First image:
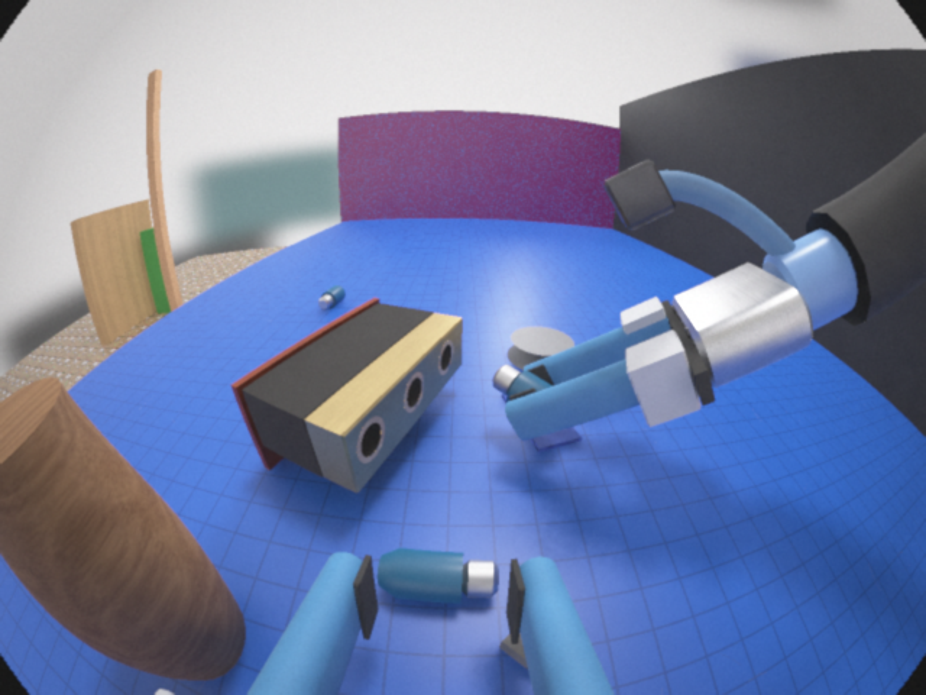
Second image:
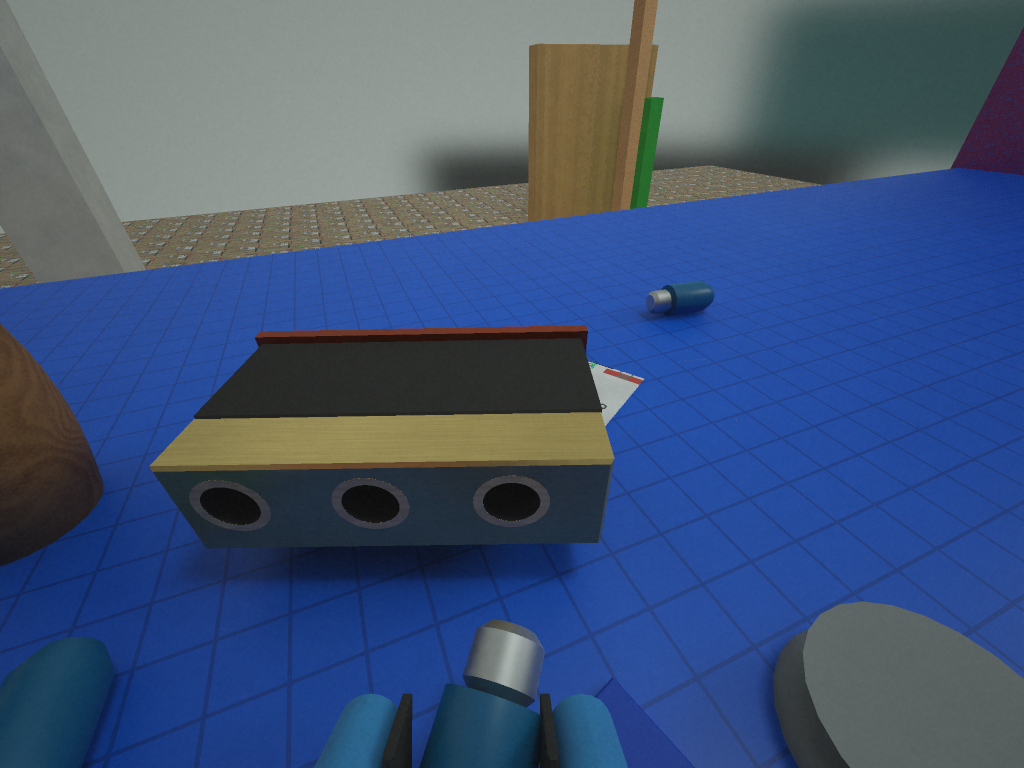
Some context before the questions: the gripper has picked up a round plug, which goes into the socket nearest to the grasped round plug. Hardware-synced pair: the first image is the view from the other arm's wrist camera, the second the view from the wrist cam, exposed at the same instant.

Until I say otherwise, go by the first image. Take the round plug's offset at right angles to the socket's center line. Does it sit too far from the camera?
Yes.
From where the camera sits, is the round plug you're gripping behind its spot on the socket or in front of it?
Behind
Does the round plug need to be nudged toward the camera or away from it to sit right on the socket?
Toward it
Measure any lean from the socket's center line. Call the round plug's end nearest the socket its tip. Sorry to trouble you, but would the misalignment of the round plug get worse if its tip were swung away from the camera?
Yes
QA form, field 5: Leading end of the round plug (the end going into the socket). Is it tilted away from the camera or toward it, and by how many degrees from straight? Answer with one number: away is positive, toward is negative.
7.2°
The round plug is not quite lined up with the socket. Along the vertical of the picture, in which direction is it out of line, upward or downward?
Downward
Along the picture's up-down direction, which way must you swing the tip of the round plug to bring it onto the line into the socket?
Downward
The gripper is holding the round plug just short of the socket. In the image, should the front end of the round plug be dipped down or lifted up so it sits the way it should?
down
